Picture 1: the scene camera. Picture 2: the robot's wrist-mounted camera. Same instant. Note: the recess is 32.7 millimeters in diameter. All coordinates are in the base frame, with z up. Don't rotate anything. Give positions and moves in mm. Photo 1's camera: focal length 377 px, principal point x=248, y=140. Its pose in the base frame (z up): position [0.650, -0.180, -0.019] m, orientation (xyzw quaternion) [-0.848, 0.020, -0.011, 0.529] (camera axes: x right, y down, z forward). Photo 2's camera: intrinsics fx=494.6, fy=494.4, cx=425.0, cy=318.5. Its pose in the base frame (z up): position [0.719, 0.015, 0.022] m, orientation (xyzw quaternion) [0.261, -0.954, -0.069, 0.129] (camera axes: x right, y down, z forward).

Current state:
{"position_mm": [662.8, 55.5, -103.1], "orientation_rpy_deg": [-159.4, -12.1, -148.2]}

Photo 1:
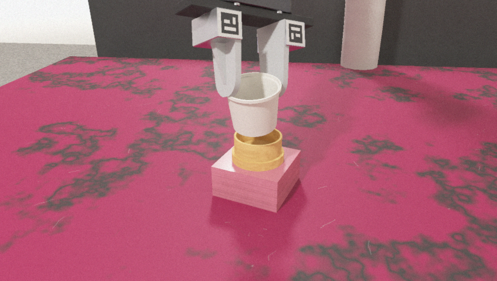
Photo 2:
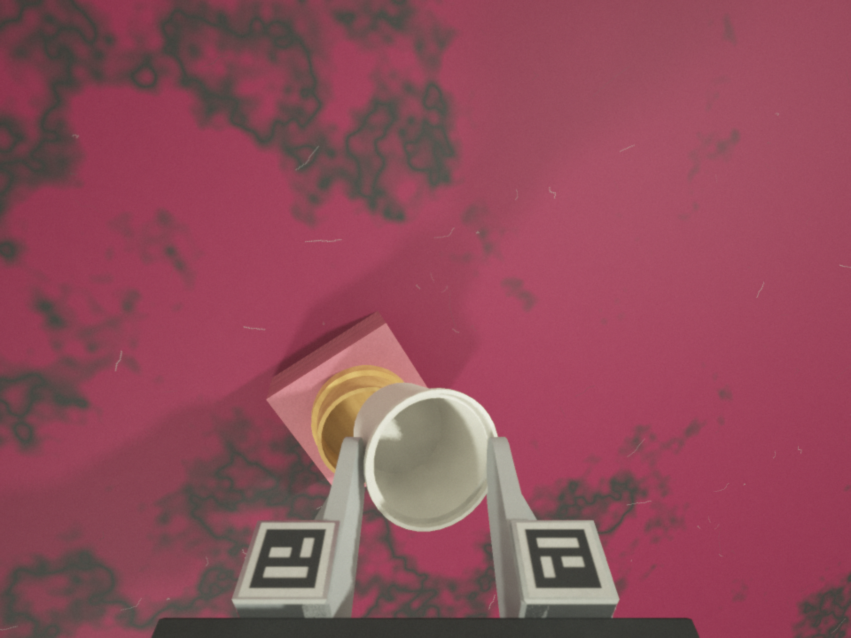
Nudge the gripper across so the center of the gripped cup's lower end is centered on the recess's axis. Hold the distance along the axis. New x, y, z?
[665.9, 66.7, -103.1]
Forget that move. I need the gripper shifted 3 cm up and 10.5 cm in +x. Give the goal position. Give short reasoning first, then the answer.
Now at [662.8, 55.5, -103.1]
Move by [105.0, 0.0, 30.0]
x: 662.8 + 105.0 = 767.8
y: 55.5 + 0.0 = 55.5
z: -103.1 + 30.0 = -73.1
Answer: [767.8, 55.5, -73.1]
